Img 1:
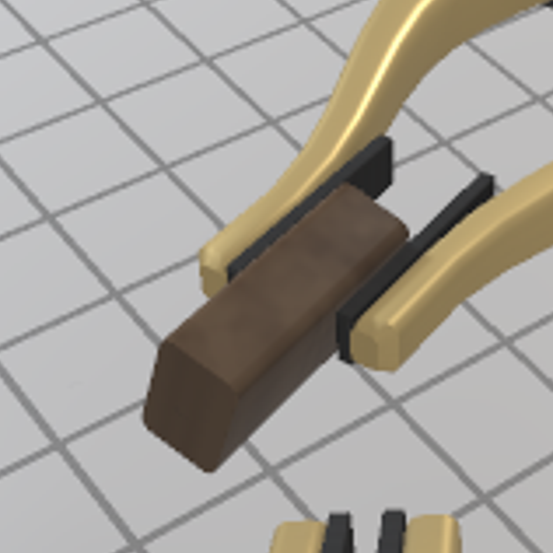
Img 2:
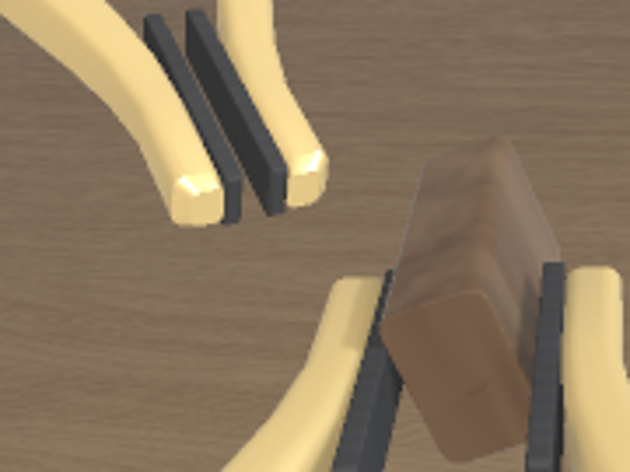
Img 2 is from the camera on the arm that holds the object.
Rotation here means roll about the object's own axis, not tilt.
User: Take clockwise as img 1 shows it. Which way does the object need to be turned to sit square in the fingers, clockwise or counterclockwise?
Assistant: counterclockwise

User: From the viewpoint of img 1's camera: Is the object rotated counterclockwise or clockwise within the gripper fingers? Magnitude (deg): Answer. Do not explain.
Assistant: clockwise, 19°

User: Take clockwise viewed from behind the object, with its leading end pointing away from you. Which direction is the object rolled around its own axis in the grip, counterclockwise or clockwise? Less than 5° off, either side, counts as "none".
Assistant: counterclockwise

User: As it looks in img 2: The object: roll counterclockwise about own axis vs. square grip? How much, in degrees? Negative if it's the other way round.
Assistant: 19
